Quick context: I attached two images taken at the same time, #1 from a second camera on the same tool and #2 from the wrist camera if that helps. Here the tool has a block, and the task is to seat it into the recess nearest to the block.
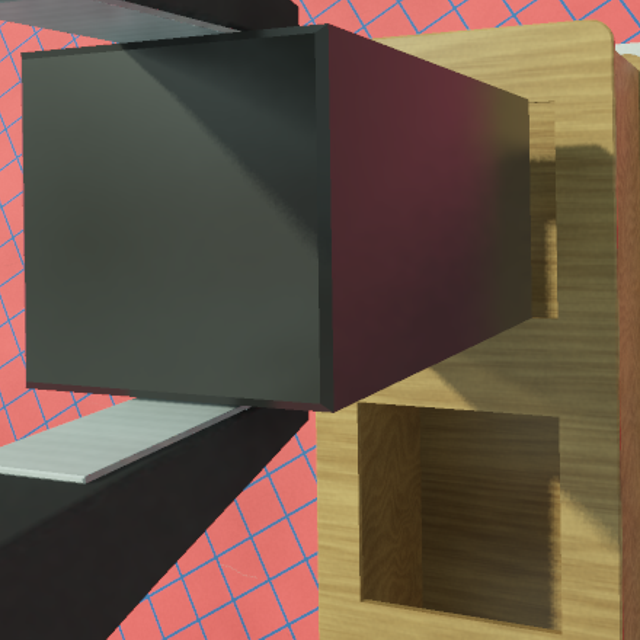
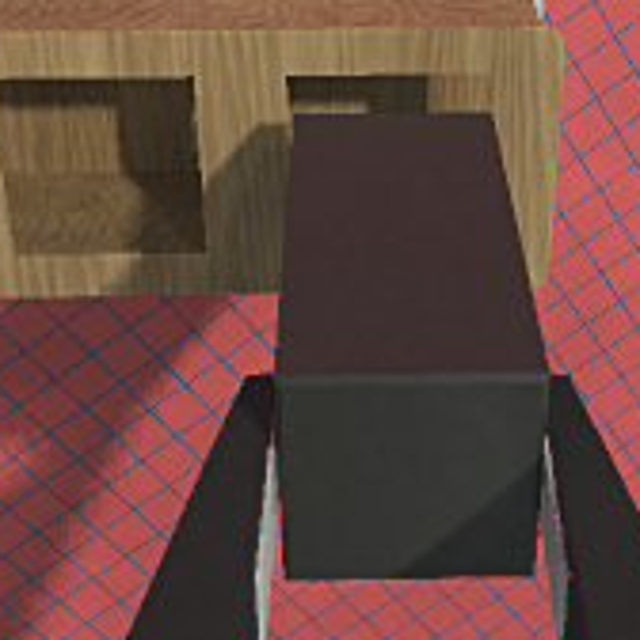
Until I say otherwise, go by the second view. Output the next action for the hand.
It's lined up and straight, so push it straight in.
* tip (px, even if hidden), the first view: [427, 209]
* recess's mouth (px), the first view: [450, 211]
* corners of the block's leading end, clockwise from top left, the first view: [335, 116], [524, 105], [527, 311], [338, 305]
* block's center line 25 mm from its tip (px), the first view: [374, 211]
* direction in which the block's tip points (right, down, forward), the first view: [0.42, -0.01, 0.91]
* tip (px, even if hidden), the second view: [392, 198]
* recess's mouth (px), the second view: [387, 165]
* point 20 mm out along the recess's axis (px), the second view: [391, 215]
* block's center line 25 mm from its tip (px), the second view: [396, 267]
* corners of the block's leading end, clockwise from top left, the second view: [298, 116], [486, 114], [479, 274], [304, 277]
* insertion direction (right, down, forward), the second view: [-0.03, -0.51, 0.86]
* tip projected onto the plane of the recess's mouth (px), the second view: [390, 166]
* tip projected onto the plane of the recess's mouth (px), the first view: [451, 208]
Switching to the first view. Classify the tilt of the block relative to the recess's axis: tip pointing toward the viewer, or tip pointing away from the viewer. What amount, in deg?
0.2° away
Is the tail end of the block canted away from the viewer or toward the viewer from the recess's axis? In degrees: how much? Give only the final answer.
0.2° toward
